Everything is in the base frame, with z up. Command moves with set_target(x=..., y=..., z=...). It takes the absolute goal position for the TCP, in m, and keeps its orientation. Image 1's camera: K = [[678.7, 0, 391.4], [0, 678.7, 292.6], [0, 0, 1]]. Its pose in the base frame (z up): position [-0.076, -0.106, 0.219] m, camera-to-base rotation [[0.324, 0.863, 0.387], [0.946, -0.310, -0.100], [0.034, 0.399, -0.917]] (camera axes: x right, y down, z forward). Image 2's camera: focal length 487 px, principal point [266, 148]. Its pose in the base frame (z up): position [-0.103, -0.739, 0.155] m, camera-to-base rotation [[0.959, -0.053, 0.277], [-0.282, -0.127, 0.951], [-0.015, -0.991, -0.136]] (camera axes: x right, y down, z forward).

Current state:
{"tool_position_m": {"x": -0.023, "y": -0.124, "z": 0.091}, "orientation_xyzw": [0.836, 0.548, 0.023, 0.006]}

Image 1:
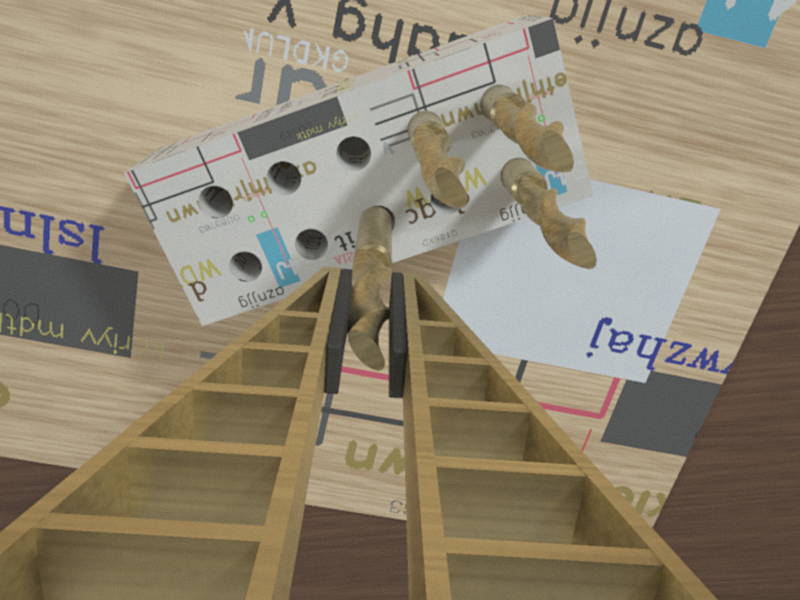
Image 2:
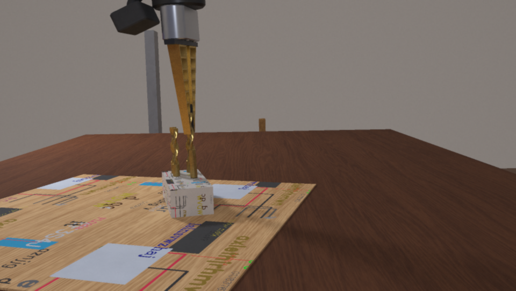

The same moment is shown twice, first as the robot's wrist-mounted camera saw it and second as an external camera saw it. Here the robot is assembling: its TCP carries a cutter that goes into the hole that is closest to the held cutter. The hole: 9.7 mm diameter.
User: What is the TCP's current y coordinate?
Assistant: -0.124 m
